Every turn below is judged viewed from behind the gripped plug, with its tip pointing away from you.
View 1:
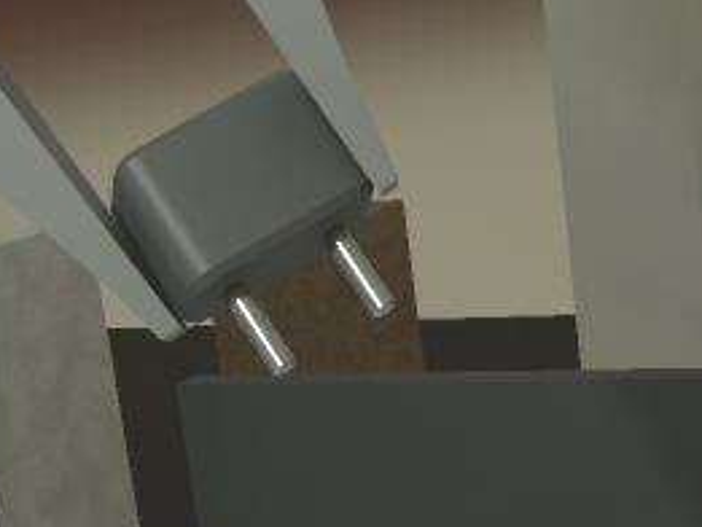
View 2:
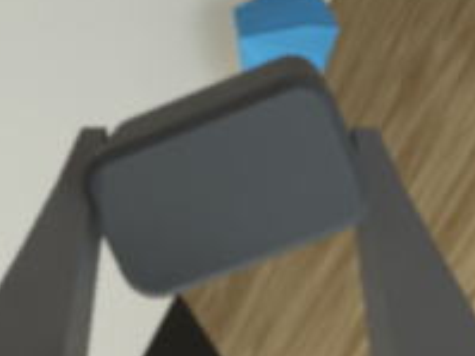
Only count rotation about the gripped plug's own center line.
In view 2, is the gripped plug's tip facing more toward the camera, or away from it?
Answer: away

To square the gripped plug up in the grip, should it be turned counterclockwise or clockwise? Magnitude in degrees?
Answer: 23° clockwise
